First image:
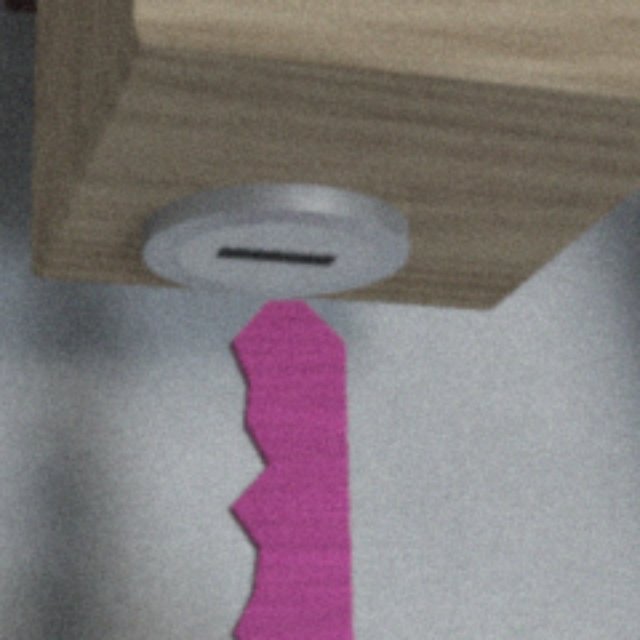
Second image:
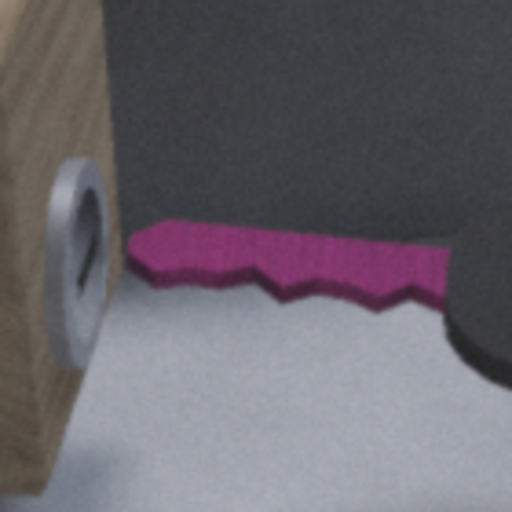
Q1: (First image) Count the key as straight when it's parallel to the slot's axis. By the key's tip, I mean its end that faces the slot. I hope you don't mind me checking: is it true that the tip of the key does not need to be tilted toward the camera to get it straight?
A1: Yes

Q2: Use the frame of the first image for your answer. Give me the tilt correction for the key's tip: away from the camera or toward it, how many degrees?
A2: Away from the camera, 4.4°

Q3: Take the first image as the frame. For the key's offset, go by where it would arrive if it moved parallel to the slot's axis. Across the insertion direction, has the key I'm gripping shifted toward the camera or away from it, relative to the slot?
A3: It has shifted toward the camera.

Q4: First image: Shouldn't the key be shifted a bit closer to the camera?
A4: No
